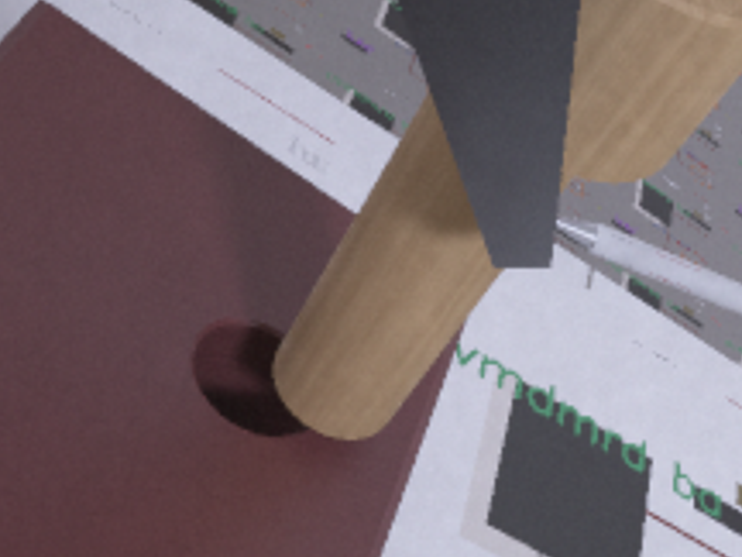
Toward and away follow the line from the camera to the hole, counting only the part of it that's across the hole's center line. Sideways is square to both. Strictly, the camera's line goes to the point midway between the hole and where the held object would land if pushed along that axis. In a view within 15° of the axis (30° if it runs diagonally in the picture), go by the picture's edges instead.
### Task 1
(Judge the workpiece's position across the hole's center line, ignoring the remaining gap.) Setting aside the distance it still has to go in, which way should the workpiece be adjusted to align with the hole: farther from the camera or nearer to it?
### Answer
Nearer
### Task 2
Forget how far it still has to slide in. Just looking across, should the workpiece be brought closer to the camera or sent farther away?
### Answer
closer
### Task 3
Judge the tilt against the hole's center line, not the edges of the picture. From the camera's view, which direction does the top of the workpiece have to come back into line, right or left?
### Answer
Right
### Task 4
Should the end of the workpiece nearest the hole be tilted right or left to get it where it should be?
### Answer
left
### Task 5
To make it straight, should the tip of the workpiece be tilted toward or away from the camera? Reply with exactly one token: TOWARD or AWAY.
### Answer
TOWARD
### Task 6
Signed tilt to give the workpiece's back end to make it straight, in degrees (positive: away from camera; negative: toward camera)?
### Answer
+4°
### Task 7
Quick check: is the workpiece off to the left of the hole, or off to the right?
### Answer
It's off to the right.
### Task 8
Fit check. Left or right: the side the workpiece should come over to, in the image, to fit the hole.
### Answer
Left
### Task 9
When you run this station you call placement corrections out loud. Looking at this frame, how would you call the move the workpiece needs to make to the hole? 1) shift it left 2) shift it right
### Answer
1
